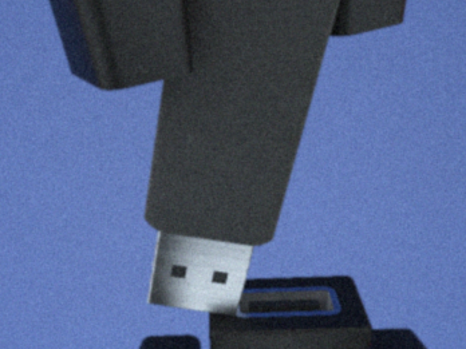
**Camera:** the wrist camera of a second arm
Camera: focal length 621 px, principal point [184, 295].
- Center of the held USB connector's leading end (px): [191, 301]
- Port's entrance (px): [285, 301]
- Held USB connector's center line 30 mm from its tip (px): [238, 75]
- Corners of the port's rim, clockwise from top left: [238, 293], [328, 290], [334, 310], [240, 313]
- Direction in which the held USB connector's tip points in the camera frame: [-0.16, 0.82, 0.55]
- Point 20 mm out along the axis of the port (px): [290, 162]
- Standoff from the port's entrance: 0.0014 m
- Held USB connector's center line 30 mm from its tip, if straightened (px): [178, 71]
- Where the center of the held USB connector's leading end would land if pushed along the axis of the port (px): [192, 309]
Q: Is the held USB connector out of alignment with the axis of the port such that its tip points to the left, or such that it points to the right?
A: Left
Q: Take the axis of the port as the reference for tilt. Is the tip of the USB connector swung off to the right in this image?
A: No.
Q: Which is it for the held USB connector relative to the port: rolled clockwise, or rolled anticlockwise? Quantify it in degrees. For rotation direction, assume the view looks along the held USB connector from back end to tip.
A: Anticlockwise, 1°
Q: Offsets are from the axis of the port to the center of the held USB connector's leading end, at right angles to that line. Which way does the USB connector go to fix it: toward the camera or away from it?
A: Away from the camera, 1.8 mm.
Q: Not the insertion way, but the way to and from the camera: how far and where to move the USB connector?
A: 1.8 mm farther from the camera
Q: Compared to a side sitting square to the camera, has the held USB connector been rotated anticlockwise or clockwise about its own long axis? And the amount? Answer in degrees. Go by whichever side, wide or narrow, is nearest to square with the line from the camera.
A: Anticlockwise, 7°
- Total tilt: 12°
